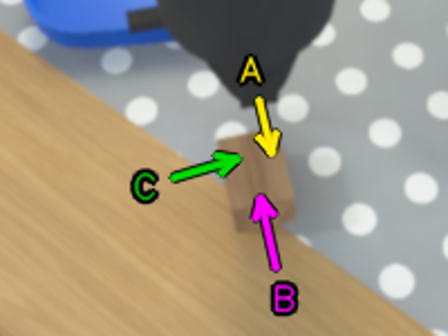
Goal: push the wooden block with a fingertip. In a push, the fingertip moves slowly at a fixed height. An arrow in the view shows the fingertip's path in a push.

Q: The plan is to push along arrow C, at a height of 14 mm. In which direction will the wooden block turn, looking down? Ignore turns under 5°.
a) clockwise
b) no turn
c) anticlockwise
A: a
